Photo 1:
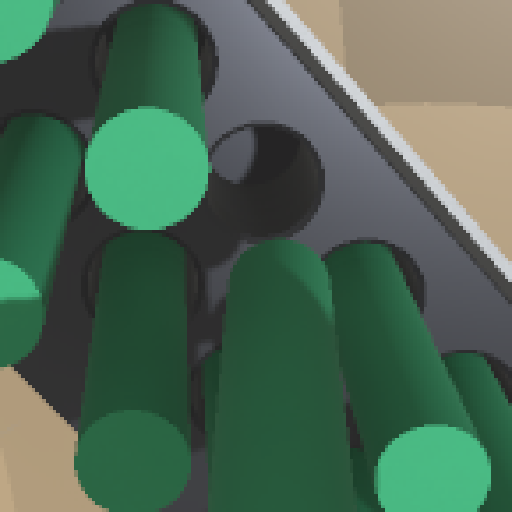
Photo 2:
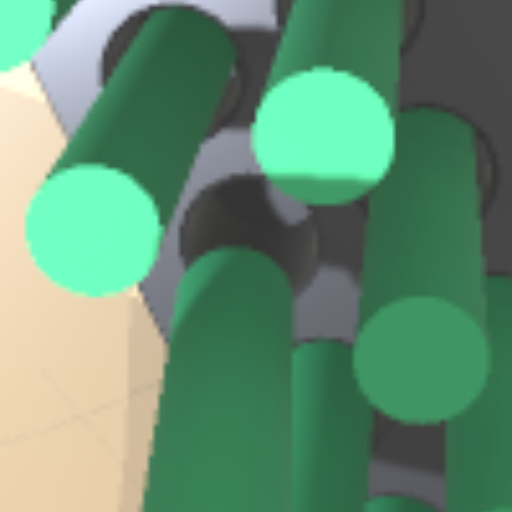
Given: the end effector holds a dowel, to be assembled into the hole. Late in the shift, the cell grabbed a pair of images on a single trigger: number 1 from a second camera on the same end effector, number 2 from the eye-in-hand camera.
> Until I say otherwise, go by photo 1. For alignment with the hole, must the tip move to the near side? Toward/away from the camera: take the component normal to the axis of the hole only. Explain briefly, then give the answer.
Photo 1: tip at (278, 288), hole at (261, 183)
Photo 2: tip at (234, 303), hole at (251, 242)
Let g be the gap along the axis, d the offset away from photo 1's camera, and s the offset to the right in photo 1
s ≈ -0.7 mm
In photo 1 it looks 12.4 mm out along the axis: 0.25 g + 0.97 d + 0.01 s = 12.4
In photo 2 it looks 6.4 mm out along the axis: 0.32 g - 0.93 d + 0.16 s = 6.4
Solving: g = 32.9 mm, d = 4.3 mm
Answer: yes
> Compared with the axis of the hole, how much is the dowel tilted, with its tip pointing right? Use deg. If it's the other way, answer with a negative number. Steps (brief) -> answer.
Tip at (278, 288)
50 mm back along its center line: (281, 465)
If it were straight, that would be at (316, 465)
The difference has a component of 35.0 px left
At about 11.54 px/mm, that's 35.0 / 11.54 = 3.0 mm
Its rear end leans asin(3.0 / 50) = 3° that way, so its tip points right
Answer: 3
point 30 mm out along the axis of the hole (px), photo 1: (275, 245)
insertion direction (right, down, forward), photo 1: [0.01, -0.34, 0.94]
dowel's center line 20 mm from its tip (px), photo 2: (228, 379)
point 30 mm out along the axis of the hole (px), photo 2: (227, 331)
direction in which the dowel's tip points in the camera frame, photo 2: [0.04, -0.45, 0.89]
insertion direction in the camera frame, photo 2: [0.10, -0.43, 0.90]
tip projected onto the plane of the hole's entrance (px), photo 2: (260, 209)
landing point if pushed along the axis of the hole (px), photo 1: (263, 214)
